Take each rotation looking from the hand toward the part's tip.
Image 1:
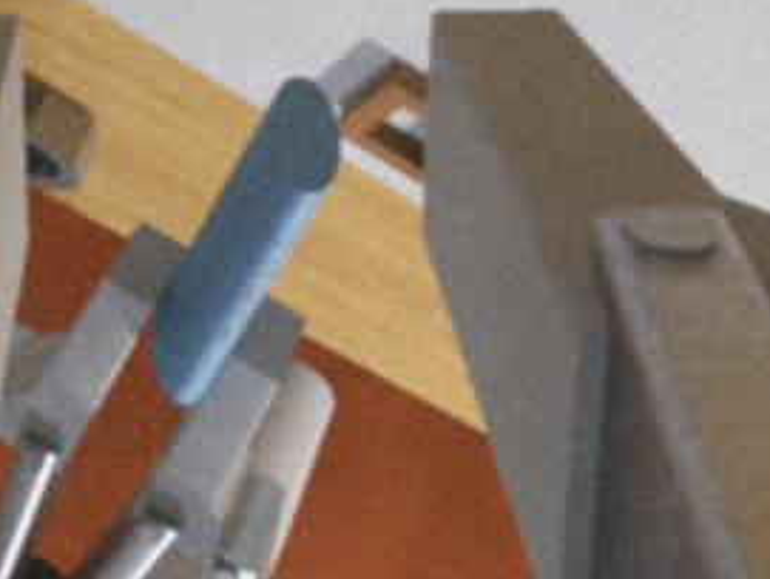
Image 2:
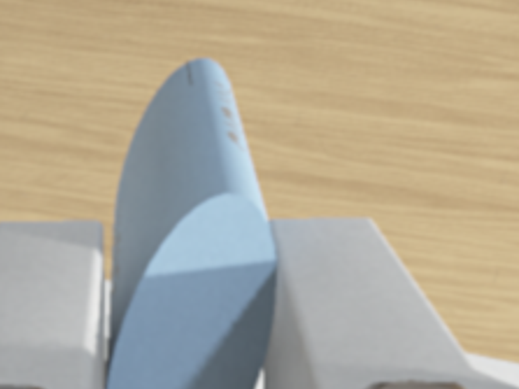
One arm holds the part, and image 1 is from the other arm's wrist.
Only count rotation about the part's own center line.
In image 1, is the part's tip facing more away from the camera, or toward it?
Toward

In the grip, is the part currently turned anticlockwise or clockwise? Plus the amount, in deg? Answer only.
Clockwise, 15.6 degrees

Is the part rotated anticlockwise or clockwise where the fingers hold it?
Clockwise
